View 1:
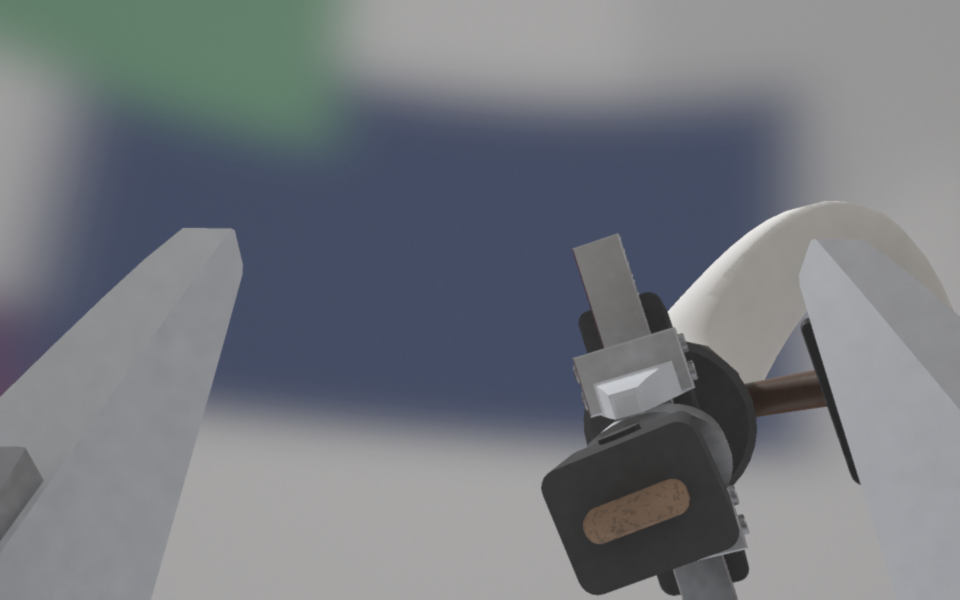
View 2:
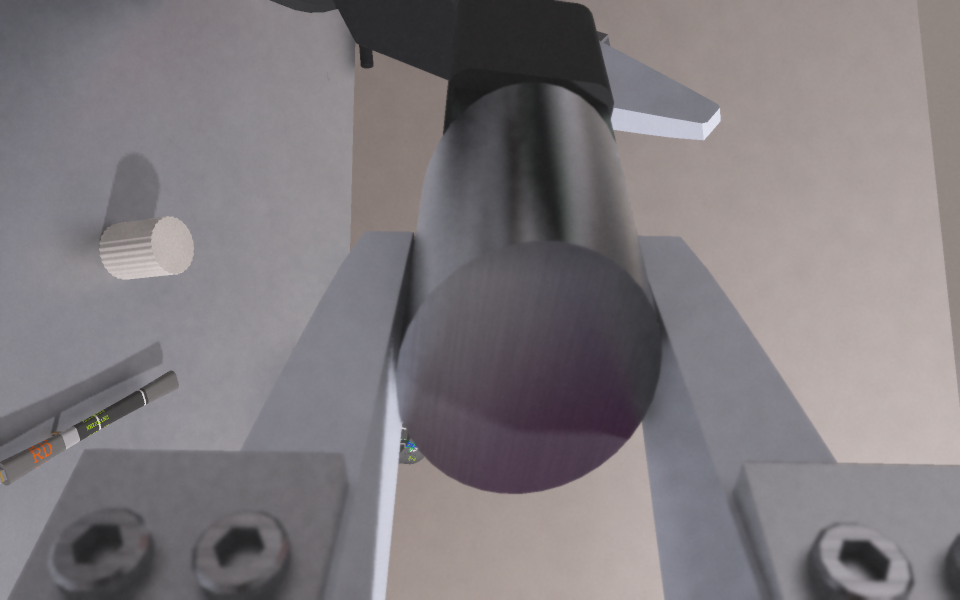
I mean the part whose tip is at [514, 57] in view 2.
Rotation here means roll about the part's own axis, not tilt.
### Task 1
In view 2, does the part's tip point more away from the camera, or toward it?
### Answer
Away
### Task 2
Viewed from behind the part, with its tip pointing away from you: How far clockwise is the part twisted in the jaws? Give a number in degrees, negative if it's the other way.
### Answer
6
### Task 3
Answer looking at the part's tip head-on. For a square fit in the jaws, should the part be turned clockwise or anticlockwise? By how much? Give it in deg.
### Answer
6° clockwise
